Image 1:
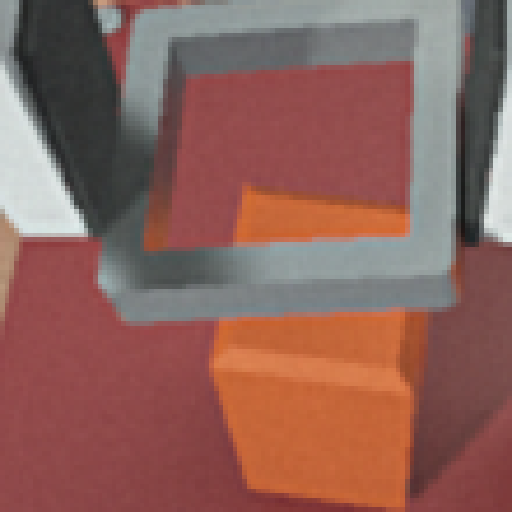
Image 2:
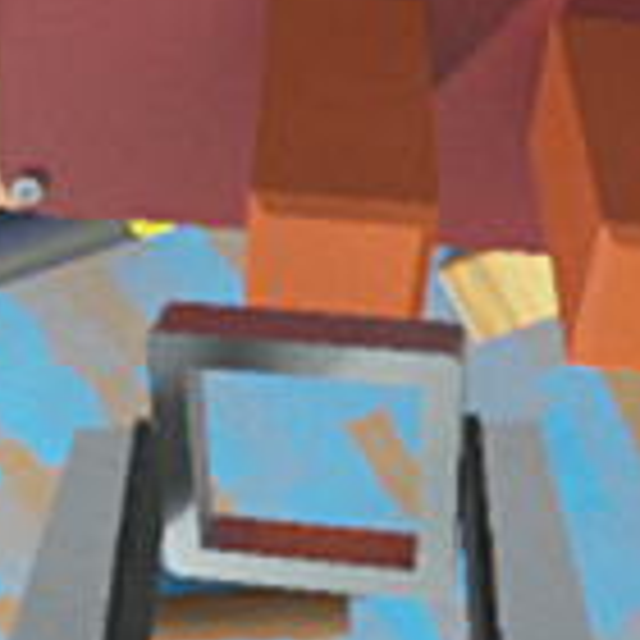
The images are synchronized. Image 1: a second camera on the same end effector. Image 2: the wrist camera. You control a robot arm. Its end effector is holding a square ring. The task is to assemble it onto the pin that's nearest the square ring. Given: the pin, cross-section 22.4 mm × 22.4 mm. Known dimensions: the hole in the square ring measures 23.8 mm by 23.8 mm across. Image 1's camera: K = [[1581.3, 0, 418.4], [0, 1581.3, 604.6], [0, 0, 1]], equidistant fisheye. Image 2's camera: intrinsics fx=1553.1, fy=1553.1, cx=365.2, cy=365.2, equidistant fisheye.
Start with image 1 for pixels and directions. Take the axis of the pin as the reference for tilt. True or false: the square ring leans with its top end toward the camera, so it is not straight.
False
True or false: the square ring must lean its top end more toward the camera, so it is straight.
True
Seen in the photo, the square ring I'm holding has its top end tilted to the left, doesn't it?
Yes
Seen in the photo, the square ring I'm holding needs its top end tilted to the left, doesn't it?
No
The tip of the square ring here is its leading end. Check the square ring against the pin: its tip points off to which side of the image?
Right
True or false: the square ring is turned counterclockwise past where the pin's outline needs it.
True
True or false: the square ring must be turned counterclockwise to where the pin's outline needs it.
False
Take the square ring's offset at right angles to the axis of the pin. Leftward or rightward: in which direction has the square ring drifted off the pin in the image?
Leftward
